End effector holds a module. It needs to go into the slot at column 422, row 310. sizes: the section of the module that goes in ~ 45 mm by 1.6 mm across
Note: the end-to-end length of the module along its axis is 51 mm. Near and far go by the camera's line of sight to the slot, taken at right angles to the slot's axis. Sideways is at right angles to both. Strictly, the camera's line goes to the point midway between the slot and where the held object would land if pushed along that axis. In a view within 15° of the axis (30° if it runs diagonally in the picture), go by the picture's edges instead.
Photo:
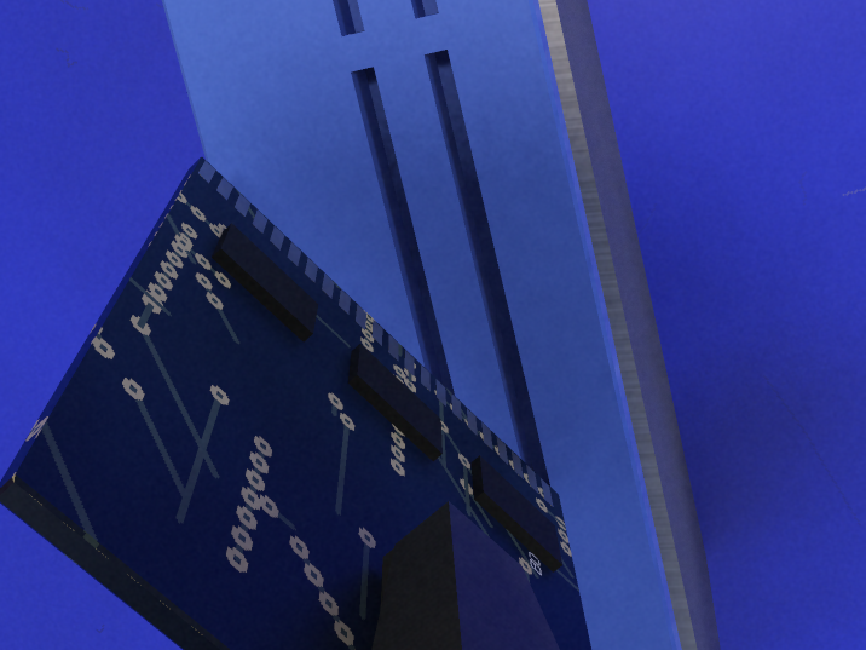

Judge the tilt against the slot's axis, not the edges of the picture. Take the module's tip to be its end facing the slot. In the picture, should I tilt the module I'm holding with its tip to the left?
No
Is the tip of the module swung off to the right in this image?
No.
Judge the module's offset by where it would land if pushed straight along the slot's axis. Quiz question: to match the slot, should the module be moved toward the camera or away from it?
Toward it
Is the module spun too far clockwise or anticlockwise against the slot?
anticlockwise
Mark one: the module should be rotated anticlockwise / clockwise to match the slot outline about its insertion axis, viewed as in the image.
clockwise
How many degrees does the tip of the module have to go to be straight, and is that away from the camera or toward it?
2°, away from the camera
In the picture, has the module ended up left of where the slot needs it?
Yes
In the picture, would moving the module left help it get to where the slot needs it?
No
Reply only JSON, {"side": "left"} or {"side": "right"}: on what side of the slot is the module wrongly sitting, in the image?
{"side": "left"}
